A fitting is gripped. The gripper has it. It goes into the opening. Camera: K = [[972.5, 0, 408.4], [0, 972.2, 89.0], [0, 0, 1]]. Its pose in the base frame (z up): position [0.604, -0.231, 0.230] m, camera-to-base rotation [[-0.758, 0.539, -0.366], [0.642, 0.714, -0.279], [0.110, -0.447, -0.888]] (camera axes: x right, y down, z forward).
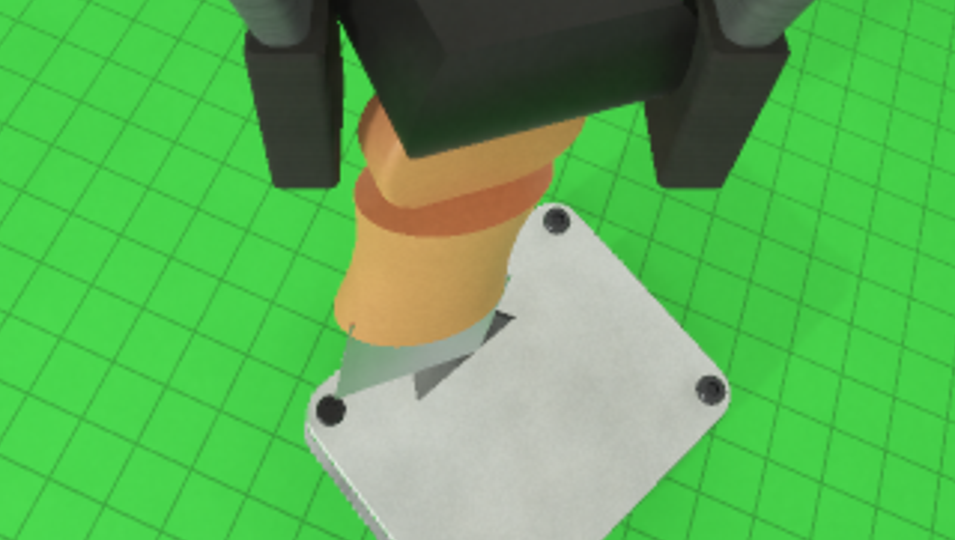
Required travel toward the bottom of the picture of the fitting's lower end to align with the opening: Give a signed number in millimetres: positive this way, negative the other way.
-10

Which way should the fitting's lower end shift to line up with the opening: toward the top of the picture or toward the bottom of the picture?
Up

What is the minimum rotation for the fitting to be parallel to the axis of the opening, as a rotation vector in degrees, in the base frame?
[-9, 11, 0]

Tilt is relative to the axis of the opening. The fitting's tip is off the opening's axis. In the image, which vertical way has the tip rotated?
Down

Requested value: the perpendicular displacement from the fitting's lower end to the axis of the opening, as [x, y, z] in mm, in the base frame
[-18.4, 2.1, 0.0]

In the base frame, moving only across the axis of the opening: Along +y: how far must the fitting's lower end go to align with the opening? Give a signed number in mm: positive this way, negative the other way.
+2

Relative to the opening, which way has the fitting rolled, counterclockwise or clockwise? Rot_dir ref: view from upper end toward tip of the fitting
Clockwise

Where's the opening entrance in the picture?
(456, 345)

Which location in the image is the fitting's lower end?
(400, 358)

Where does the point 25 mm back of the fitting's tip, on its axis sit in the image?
(423, 284)

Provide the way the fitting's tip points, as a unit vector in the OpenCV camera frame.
[-0.14, 0.65, 0.75]

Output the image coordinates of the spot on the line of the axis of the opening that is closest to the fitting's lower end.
(488, 301)

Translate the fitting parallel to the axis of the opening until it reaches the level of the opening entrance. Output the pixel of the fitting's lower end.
(382, 394)

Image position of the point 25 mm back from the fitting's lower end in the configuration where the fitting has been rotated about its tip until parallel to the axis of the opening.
(418, 324)
